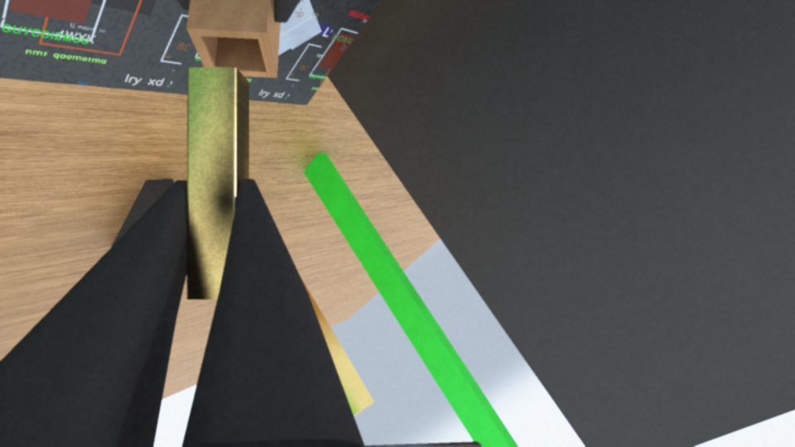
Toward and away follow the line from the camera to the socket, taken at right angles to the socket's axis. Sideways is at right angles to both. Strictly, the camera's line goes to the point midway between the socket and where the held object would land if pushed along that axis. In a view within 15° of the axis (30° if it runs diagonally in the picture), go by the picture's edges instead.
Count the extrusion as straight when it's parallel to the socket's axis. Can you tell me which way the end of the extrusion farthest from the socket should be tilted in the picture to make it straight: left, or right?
Left
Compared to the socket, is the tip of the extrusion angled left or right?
Left.
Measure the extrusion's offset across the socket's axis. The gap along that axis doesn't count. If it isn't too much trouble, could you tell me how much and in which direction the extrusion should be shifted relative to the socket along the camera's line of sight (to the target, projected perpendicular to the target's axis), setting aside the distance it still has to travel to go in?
3.8 mm away from the camera
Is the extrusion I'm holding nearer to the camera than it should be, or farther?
It's nearer than it should be.
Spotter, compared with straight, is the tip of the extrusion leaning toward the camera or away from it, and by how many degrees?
Toward the camera, 15°
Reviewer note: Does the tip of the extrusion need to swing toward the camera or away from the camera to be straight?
The tip needs to swing 15° away from the camera.
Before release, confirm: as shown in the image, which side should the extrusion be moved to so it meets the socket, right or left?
Right
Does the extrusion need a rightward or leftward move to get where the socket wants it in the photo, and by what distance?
Rightward, 2.8 mm
